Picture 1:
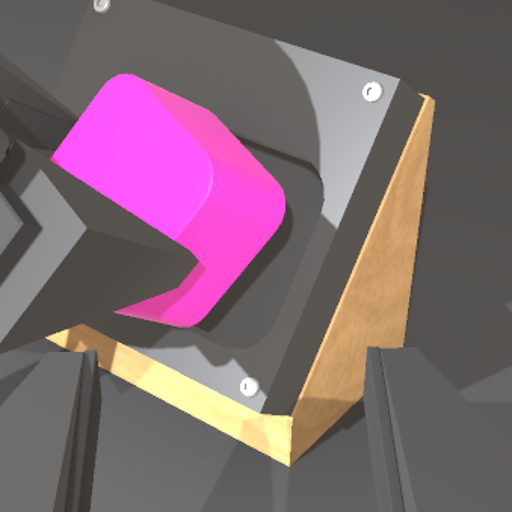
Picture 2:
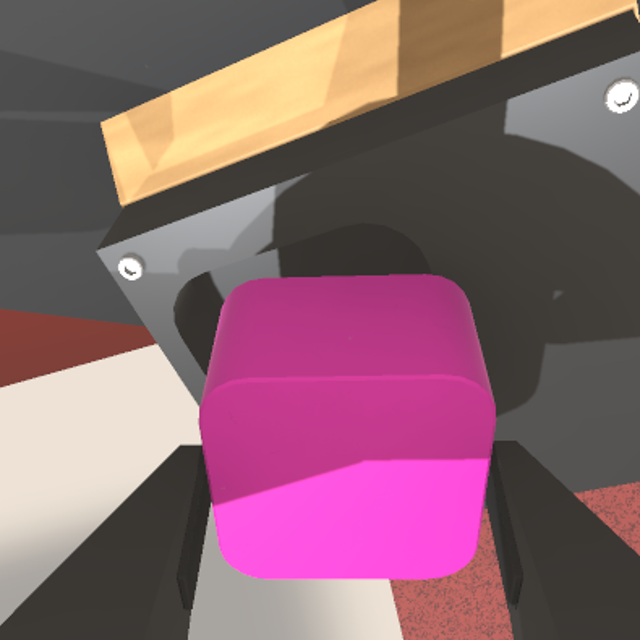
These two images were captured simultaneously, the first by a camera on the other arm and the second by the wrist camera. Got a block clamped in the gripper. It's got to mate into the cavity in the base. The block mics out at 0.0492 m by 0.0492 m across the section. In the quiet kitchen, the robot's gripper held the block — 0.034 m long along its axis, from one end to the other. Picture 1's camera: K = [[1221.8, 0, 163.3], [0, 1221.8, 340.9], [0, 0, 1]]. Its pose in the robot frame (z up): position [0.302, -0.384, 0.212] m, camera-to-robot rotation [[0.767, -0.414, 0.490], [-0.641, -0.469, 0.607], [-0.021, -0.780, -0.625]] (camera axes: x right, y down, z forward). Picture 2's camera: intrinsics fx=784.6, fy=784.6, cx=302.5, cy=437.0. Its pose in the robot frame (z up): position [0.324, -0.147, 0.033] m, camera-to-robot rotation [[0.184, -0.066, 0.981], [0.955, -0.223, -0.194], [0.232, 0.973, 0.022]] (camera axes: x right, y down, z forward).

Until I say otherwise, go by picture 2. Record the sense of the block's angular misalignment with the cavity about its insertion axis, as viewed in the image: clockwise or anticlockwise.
clockwise

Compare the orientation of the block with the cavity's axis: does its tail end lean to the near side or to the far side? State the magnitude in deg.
4.2 degrees to the near side

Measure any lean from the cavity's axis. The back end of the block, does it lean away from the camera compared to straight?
No

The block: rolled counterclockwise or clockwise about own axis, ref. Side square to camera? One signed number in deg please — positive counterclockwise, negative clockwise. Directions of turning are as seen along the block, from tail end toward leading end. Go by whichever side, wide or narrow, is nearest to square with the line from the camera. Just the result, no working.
0.0

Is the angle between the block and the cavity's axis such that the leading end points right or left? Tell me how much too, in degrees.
5.7 degrees left
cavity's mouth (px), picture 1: [214, 232]
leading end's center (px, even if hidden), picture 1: [191, 217]
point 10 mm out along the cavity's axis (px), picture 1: [197, 226]
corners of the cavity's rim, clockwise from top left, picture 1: [174, 108], [339, 169], [258, 364], [103, 289]
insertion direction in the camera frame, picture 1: [0.51, 0.09, 0.85]
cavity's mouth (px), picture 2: [325, 359]
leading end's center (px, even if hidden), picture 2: [345, 379]
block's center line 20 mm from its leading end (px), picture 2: [346, 441]
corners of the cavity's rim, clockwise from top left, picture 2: [151, 290], [406, 205], [487, 424], [266, 471]
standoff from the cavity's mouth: 0.69 cm
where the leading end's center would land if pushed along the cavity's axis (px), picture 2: [348, 359]
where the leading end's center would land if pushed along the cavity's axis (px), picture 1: [203, 221]
